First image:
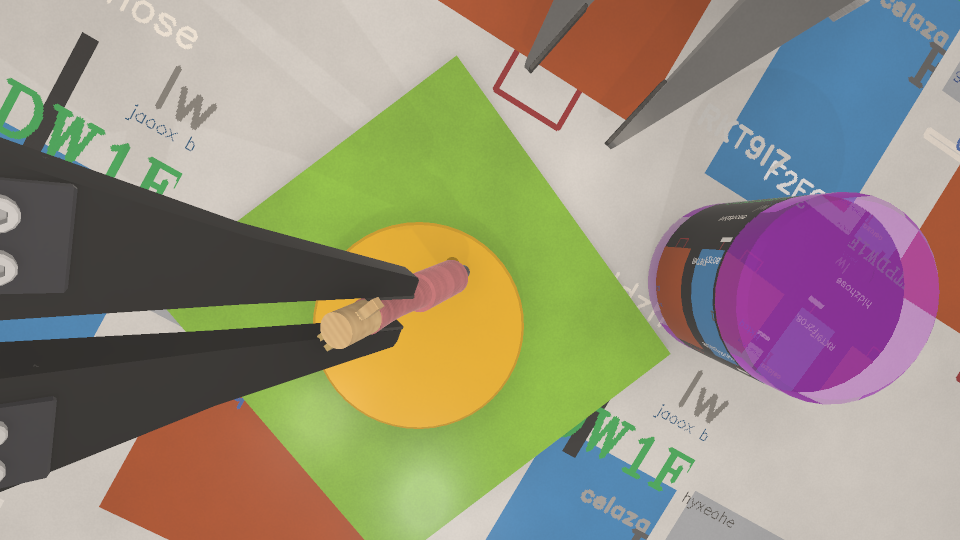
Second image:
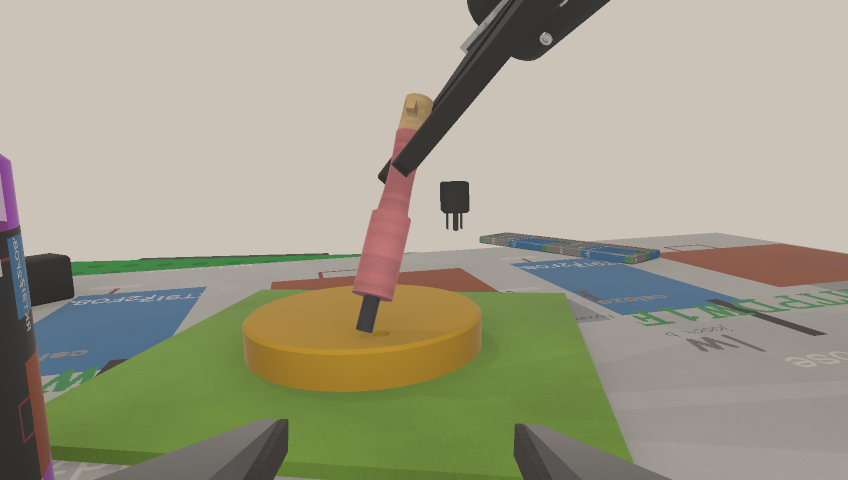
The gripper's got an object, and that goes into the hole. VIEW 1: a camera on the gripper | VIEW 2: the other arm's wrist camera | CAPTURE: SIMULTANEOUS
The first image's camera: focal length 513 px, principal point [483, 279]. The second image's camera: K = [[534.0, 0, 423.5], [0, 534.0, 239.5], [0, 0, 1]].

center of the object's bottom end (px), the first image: [463, 271]
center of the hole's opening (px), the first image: [452, 264]
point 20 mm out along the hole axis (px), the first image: [453, 268]
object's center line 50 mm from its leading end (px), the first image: [387, 307]
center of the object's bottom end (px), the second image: [363, 331]
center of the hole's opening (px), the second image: [381, 333]
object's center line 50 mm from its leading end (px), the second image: [404, 164]
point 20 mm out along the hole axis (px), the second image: [378, 262]
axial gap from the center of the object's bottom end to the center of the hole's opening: 1.2 mm
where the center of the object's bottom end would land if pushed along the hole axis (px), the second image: [364, 335]
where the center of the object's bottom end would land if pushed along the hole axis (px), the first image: [463, 271]
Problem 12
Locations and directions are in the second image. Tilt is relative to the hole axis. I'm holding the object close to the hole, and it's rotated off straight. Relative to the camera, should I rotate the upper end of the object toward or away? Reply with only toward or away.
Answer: toward
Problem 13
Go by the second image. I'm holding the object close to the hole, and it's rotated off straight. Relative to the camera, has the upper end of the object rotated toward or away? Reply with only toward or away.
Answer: away
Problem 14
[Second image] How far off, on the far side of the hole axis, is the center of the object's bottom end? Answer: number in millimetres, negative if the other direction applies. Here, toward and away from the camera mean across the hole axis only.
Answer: -0.5
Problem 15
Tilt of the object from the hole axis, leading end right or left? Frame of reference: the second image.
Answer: left
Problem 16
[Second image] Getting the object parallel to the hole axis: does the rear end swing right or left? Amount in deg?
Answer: left, 16 deg
